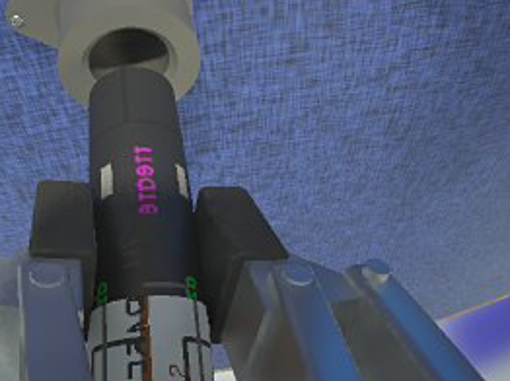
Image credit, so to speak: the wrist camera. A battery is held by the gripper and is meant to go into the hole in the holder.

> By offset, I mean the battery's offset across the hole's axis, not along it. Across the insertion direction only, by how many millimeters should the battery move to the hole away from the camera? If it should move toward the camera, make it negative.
-1 mm

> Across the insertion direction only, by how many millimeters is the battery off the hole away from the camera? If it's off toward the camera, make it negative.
+1 mm

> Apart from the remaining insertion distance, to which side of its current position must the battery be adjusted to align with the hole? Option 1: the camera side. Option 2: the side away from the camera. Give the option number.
1
